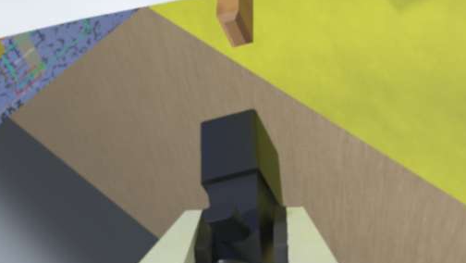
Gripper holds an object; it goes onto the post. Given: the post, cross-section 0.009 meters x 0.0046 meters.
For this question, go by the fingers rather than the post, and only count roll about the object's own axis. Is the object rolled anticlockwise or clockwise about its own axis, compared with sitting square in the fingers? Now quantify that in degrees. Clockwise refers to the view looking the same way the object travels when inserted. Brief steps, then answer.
Across its leading end, its midline runs from (213, 145) to (267, 131)
Square in the fingers, that would run from (212, 140) to (268, 136)
So it's rolled about 16° anticlockwise
So: Anticlockwise, 16°
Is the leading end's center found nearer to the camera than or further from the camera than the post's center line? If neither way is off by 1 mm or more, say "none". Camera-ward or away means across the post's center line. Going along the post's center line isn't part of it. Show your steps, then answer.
Leading end at (240, 138), post at (235, 33)
Gap along the axis ≈ 19.9 mm
Pushed straight on, it lands at (241, 65)
Its miss has a component of 32.0 px further from the camera
Scale that way ≈ 3.6 px/mm
Offset = 32.0 / 3.6 = 8.9 mm
So: Further
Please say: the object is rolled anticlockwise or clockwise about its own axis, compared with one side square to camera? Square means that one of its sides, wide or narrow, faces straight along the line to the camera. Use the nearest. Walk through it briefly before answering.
Across its leading end, its midline runs from (213, 145) to (267, 131)
Square to the camera, that would run from (212, 140) to (268, 137)
So it's rolled about 18° anticlockwise
So: Anticlockwise
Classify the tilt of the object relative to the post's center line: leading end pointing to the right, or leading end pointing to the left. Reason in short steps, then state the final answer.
Leading end at (240, 138)
20 mm back along its center line: (244, 227)
If it were straight, that would be at (239, 227)
The difference has a component of 5.8 px to the right
At about 5.78 px/mm, that's 5.8 / 5.78 = 1.0 mm
Its rear end leans asin(1.0 / 20) = 3° that way, so its leading end points to the left
So: Left
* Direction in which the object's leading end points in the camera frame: [-0.06, -0.76, 0.65]
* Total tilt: 3°
